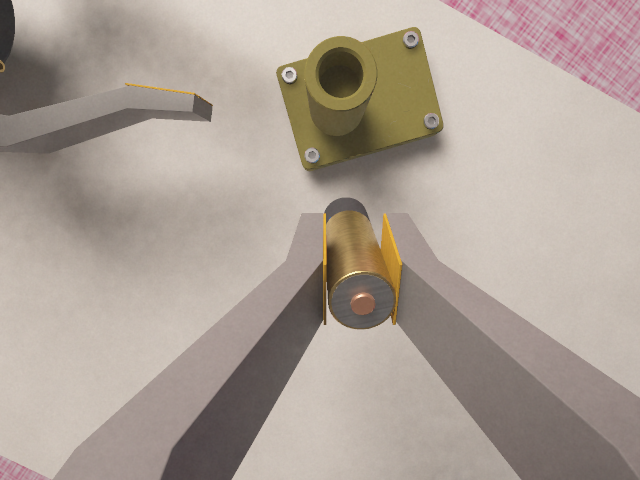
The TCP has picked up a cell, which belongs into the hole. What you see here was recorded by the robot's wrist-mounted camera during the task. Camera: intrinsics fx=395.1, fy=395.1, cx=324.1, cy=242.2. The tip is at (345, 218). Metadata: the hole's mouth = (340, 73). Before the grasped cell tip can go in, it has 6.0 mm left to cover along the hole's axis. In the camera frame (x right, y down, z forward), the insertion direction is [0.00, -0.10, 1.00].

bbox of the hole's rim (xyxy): [318, 50, 363, 96]
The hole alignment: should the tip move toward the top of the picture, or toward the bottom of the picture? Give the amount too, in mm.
up, 47 mm
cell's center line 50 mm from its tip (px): (362, 302)
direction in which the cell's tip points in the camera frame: [-0.02, -0.40, 0.91]
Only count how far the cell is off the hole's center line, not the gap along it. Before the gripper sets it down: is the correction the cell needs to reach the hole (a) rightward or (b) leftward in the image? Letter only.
b
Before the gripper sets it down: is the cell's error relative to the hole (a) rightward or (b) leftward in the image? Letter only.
a
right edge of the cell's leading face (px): (367, 217)
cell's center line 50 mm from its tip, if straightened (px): (358, 226)
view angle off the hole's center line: 18 degrees
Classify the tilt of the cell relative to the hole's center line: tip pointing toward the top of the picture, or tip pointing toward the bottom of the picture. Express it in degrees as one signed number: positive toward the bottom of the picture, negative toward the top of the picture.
-18
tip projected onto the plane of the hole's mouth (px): (344, 217)
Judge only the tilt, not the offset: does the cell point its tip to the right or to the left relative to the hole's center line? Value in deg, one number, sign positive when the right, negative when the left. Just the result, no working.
-1
